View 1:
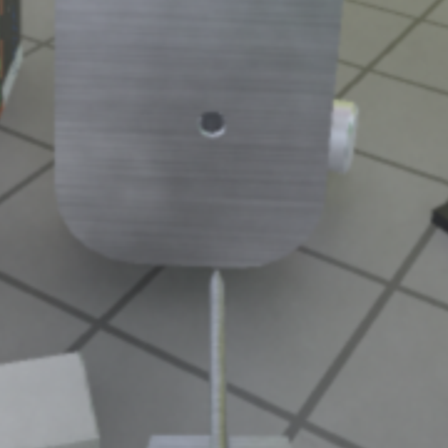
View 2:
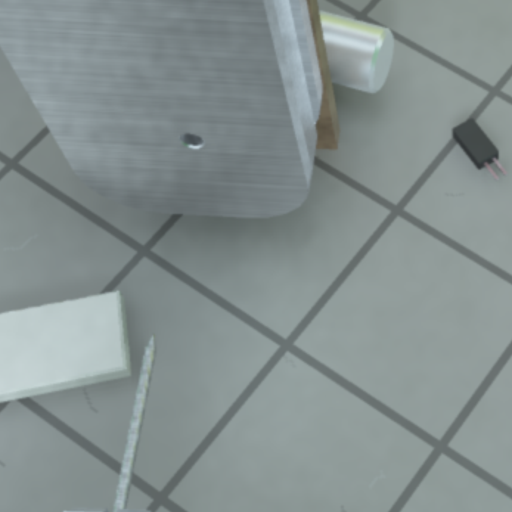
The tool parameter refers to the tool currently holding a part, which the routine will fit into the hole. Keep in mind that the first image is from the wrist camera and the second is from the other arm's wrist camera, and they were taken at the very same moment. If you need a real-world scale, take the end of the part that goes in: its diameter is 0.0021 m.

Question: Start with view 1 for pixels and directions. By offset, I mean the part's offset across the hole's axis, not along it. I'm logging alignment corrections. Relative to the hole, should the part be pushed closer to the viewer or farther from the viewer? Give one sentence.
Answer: It should be pushed farther from the viewer.
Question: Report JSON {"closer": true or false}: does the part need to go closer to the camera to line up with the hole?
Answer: {"closer": false}
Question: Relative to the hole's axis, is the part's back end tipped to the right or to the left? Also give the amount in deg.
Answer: right, 1°
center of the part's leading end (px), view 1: (216, 270)
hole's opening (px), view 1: (212, 123)
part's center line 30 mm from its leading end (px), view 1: (218, 434)
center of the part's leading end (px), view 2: (153, 334)
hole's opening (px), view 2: (191, 141)
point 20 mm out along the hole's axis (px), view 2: (174, 225)
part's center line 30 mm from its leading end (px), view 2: (122, 491)
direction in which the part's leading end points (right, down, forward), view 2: [0.04, -0.88, 0.46]
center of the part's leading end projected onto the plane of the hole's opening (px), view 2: (194, 135)
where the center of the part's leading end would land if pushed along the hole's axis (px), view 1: (218, 114)
